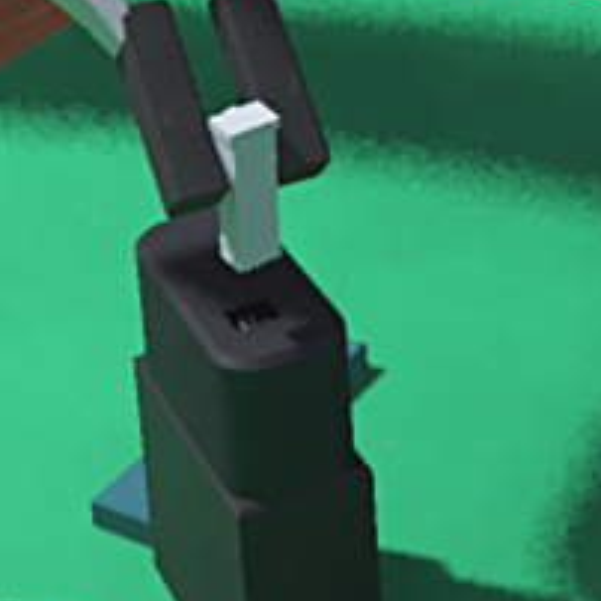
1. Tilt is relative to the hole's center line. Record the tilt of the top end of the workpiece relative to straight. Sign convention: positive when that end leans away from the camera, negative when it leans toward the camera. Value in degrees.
-3°
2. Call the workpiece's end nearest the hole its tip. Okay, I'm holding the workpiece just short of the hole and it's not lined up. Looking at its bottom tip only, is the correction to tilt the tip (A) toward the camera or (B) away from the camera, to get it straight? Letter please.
A
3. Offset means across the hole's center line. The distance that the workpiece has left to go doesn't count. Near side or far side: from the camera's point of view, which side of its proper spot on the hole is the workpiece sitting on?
Near side
